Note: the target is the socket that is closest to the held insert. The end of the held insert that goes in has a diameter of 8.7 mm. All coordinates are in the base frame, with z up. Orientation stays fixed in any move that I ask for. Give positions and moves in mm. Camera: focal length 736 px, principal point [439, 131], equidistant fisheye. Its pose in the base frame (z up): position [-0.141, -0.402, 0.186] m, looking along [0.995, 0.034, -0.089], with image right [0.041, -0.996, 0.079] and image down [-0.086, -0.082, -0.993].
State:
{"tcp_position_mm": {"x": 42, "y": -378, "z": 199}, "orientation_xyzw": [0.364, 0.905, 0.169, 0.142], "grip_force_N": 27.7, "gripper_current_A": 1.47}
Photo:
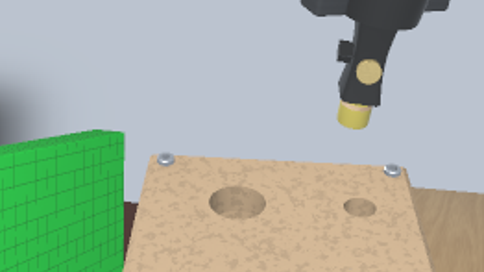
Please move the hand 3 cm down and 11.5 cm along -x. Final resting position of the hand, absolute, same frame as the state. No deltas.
{"x": -73, "y": -378, "z": 169}

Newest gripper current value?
1.47 A

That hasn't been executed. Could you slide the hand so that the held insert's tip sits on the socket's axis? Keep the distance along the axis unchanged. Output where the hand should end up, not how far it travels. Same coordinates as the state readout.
{"x": 37, "y": -384, "z": 196}
